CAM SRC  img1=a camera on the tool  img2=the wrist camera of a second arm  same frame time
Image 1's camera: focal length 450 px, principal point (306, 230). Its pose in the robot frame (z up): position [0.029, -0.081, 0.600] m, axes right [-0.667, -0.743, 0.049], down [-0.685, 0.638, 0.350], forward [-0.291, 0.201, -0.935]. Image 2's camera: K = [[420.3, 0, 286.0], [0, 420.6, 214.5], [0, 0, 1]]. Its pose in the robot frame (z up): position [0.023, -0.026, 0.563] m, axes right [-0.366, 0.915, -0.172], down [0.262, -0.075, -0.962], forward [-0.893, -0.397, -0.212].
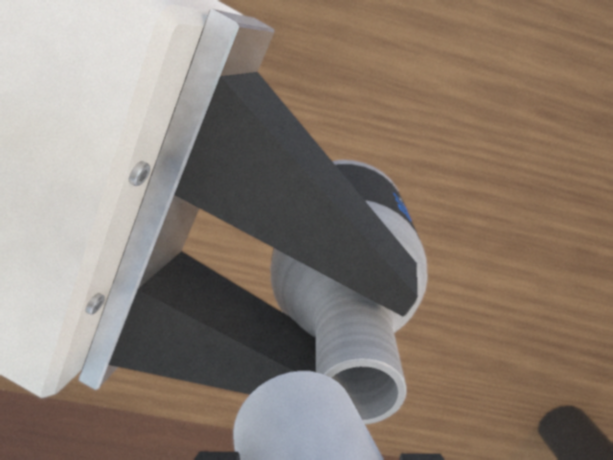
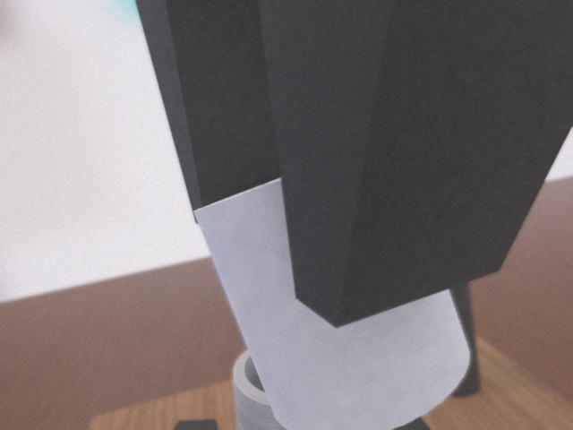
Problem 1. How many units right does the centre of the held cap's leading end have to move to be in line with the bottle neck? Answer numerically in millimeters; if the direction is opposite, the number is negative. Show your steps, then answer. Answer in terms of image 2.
Leading end at (366, 371), bottle neck at (295, 364)
Gap along the axis ≈ 5.4 mm
Pushed straight on, it lands at (365, 411)
Its miss has a component of 68.9 px right
Scale that way ≈ 7.64 px/mm
Offset = 68.9 / 7.64 = 9.0 mm
=> -9.0

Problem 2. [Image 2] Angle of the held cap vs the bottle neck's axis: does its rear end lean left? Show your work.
Leading end at (366, 371)
10 mm back along its center line: (337, 292)
If it were straight, that would be at (366, 291)
The difference has a component of 28.7 px left
At about 8.95 px/mm, that's 28.7 / 8.95 = 3.2 mm
Its rear end leans asin(3.2 / 10) = 19° that way, so its leading end points right
=> Yes

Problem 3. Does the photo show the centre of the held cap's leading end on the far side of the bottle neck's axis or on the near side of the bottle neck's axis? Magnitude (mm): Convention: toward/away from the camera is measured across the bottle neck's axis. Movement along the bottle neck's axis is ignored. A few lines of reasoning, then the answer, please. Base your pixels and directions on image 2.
Image 2: leading end at (366, 371), bottle neck at (295, 364)
Image 1: leading end at (295, 425), bottle neck at (361, 394)
Let g be the gap along the axis, d the offset away from image 2's camera, and s the offset to the right in image 2
s ≈ 9.0 mm
In image 2 it looks -1.0 mm out along the axis: 0.84 g + 0.54 d - 0.05 s = -1.0
In image 1 it looks -13.1 mm across the axis (right is positive): 0.78 d - 0.63 s = -13.1
Solving: g = 5.5 mm, d = -9.5 mm
=> 9.5 mm to the near side

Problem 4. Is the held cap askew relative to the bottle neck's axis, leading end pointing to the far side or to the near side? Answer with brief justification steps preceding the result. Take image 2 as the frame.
If it were straight, the held cap would be seen about 57° from end-on
It's seen about 62° from end-on
Its rear end leans 62 - 57 = 5° to the far side, so its leading end points to the near side
=> Near side

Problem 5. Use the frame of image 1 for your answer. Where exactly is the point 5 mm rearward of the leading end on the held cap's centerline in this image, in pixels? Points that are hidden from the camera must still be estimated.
(300, 443)

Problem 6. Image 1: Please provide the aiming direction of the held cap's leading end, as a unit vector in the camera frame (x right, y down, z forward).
[-0.23, -0.23, 0.95]

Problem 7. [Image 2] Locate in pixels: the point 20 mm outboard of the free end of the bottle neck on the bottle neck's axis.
(290, 229)

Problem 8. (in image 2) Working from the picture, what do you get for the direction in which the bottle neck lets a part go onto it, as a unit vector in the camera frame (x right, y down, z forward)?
[0.04, 0.97, 0.23]

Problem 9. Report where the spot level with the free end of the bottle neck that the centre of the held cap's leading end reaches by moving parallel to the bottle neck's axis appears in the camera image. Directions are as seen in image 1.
(296, 403)

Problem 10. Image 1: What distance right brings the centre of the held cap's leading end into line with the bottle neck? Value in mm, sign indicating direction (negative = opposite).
12.9

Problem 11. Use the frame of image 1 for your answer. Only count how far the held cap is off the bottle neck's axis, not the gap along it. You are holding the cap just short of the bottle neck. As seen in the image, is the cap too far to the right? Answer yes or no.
No
